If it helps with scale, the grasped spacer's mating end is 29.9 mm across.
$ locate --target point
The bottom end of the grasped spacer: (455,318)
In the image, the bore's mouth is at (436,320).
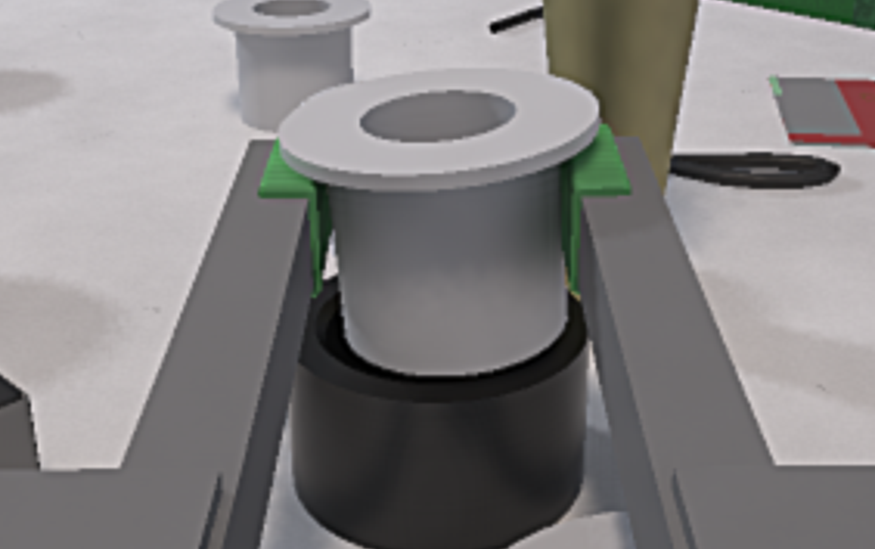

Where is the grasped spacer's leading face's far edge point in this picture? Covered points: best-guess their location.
(454,269)
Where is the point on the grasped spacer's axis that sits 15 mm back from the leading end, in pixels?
(446,216)
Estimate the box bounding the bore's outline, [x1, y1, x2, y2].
[324, 271, 548, 378]
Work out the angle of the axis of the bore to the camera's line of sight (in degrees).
62
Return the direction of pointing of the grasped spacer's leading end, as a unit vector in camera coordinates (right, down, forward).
[0.08, 0.92, 0.37]
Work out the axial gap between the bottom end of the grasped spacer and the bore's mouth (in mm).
2.1
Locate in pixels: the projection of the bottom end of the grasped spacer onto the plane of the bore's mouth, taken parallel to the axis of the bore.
(455,332)
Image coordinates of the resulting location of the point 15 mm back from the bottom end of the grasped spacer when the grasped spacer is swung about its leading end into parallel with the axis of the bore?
(455,216)
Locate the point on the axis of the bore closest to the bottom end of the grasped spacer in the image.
(436,306)
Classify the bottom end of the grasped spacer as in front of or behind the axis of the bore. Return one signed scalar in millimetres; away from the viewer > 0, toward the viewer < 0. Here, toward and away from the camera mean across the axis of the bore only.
-3.3
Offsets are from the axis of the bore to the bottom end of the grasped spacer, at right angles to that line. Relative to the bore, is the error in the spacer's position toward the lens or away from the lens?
Toward the lens
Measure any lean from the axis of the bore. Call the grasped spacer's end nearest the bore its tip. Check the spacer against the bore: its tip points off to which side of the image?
Right
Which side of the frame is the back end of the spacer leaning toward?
Left
